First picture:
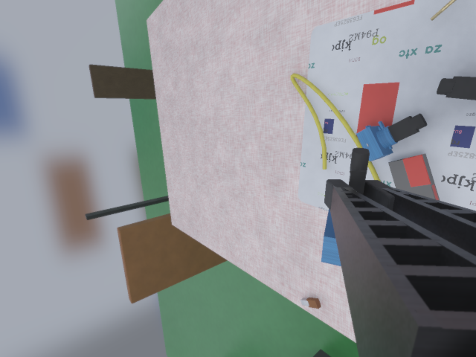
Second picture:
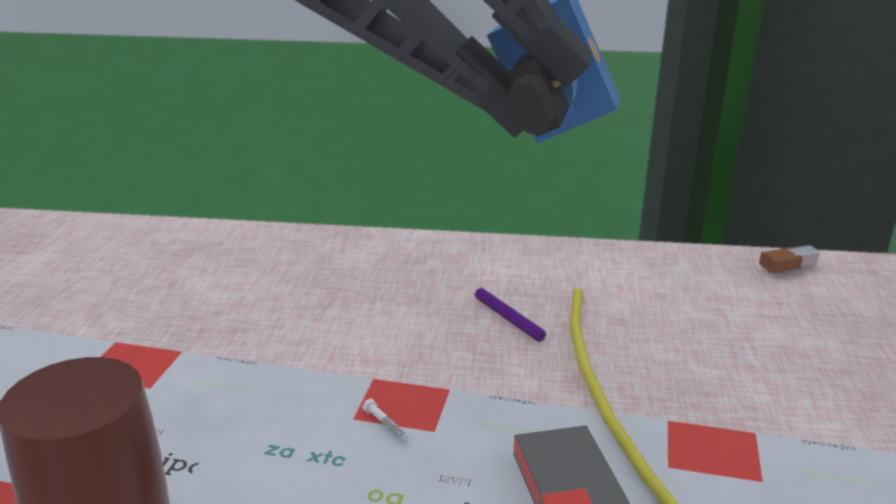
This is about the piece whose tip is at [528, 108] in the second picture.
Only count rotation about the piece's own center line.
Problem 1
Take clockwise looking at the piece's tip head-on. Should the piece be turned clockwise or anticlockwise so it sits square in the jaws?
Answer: anticlockwise
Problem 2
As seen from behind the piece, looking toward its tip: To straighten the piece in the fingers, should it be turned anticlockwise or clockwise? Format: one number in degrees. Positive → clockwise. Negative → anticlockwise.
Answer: 20.7
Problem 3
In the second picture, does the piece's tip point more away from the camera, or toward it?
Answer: toward
